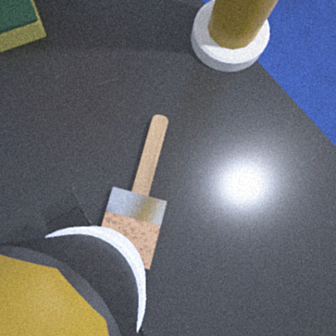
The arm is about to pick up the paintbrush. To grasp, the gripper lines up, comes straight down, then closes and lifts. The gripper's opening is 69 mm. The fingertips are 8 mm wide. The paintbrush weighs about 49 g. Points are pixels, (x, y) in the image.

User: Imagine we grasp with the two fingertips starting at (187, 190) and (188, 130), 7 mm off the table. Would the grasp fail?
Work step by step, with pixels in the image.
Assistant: Way in: clear.
Between the pads: nothing. They close 21 mm to the side of it.
Answer: Yes.
